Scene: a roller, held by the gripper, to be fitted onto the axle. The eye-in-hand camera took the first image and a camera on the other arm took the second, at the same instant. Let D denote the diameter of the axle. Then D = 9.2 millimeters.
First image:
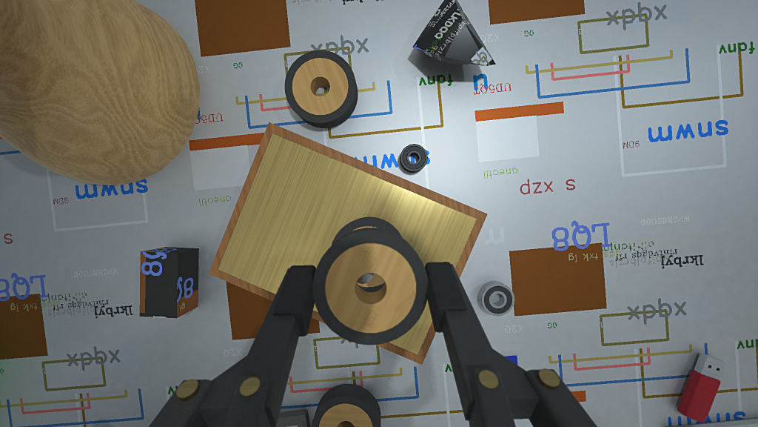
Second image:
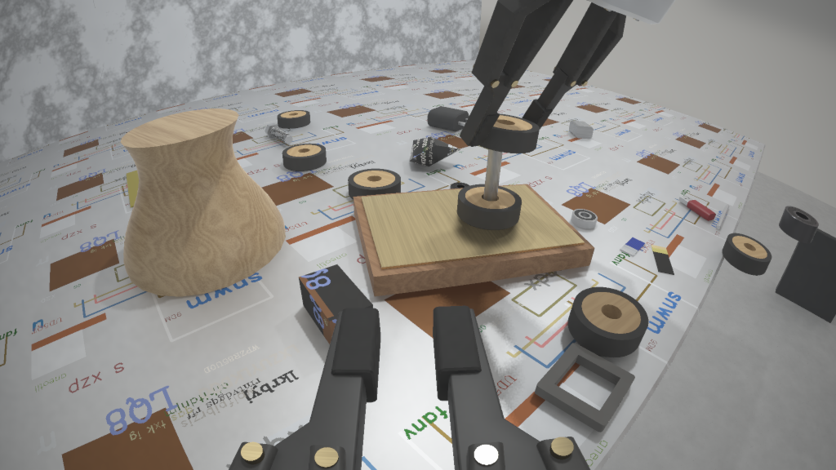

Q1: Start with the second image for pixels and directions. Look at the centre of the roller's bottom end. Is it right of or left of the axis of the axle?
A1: Right
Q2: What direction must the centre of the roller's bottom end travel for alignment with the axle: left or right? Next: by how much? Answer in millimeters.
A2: Left, 3.9 mm
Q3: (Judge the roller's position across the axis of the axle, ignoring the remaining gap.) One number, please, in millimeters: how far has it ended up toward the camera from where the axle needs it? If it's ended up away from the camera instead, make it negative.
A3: -1.3 mm
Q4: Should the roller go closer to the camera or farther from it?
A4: Closer
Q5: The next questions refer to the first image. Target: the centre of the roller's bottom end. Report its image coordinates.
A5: [371, 278]
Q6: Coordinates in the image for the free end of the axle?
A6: [362, 273]
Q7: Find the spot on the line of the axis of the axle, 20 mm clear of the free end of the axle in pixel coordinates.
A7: [358, 286]
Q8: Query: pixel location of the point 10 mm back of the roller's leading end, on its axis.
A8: [370, 285]
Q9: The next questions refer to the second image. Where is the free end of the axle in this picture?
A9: [496, 143]
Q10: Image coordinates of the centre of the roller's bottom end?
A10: [502, 142]
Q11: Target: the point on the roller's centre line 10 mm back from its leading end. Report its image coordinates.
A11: [504, 127]
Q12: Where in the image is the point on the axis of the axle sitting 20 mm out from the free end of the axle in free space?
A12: [499, 113]
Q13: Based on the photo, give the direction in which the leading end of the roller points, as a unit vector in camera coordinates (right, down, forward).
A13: [-0.07, 0.86, 0.51]
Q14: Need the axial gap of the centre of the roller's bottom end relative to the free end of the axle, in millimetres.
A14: 1.1 mm
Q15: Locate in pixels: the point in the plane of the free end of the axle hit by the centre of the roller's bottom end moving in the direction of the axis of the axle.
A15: [502, 143]
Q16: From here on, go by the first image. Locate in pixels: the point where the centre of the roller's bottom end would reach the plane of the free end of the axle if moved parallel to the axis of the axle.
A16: [371, 277]
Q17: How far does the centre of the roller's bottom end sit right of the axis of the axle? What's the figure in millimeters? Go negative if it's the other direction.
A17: 3.6
